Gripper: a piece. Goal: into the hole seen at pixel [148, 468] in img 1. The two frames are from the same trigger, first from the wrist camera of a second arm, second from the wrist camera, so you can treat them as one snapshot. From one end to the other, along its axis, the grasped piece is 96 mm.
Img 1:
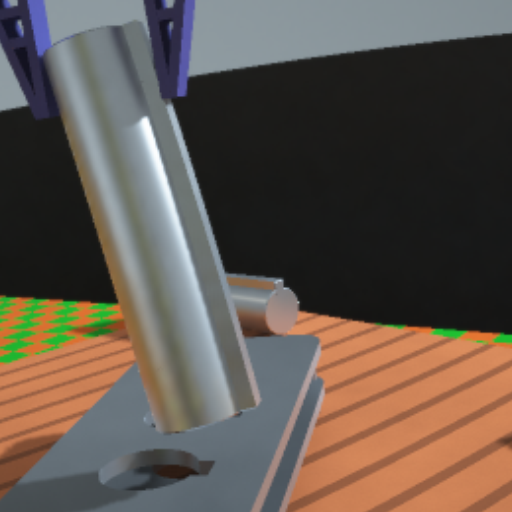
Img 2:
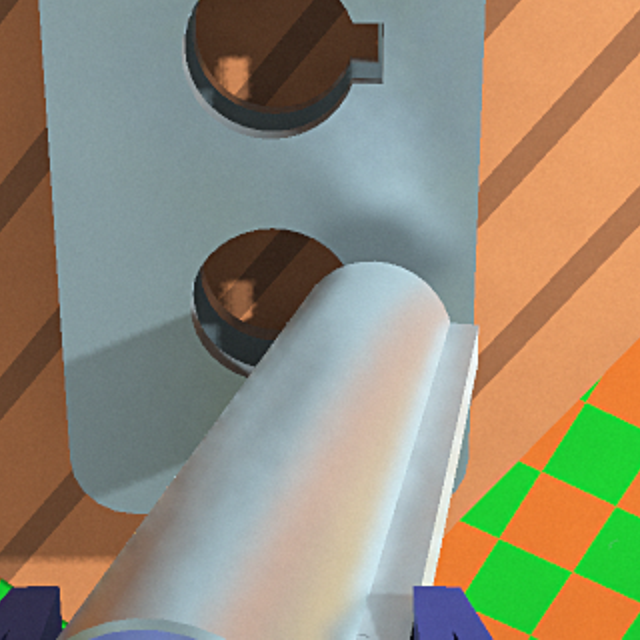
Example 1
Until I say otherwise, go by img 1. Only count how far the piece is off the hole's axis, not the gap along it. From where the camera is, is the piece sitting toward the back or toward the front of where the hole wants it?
front
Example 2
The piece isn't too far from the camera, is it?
No, it isn't.
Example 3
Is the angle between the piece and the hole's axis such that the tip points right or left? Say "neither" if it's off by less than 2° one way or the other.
Right
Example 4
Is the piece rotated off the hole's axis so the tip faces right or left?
Right
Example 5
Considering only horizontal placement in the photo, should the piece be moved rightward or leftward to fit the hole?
It should be moved leftward.
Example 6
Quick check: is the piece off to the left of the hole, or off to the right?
It's off to the right.
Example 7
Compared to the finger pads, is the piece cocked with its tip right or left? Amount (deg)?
11° right
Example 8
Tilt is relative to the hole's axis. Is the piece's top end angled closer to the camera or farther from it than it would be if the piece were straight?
It's angled farther from the camera.
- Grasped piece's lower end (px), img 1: [201, 418]
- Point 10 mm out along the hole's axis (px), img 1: [143, 432]
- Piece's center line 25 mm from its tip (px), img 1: [173, 320]
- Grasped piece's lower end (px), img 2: [374, 336]
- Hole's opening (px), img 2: [273, 306]
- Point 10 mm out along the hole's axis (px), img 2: [270, 333]
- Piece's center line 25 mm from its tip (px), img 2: [344, 398]
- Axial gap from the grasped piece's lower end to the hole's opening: 12.7 mm
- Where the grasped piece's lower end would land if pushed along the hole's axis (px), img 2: [371, 301]
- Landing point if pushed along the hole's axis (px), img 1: [207, 466]
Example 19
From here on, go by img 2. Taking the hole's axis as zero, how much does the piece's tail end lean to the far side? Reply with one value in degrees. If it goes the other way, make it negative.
-6
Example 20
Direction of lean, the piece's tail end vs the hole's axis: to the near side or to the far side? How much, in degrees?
6° to the near side
